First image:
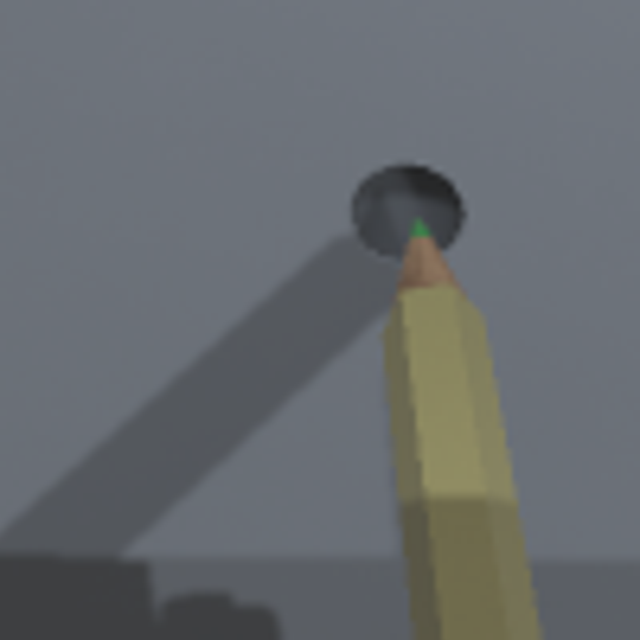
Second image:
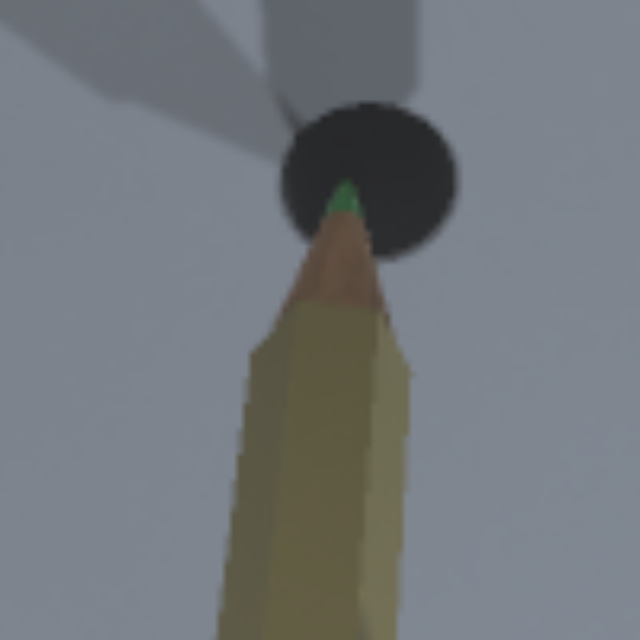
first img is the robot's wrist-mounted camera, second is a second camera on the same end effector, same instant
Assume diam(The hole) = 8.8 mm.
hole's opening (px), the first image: [407, 215]

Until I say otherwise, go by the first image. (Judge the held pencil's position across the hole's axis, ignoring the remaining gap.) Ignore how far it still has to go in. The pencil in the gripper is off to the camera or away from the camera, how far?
Away from the camera, 0.6 mm.

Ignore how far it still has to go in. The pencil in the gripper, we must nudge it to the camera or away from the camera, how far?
To the camera, 0.6 mm.
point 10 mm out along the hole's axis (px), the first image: [399, 279]

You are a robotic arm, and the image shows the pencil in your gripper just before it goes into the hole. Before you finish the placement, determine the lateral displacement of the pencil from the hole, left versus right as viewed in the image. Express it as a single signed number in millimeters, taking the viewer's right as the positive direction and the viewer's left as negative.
+1.0 mm
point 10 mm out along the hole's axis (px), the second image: [376, 277]
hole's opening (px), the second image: [368, 184]
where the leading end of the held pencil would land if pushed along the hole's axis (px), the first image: [418, 223]

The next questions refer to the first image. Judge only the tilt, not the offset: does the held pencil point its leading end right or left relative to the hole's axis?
left

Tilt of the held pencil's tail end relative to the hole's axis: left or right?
right
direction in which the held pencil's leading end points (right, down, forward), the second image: [0.13, -0.56, 0.82]
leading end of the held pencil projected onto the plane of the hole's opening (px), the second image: [346, 187]
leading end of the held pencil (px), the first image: [418, 224]
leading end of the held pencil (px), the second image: [346, 188]
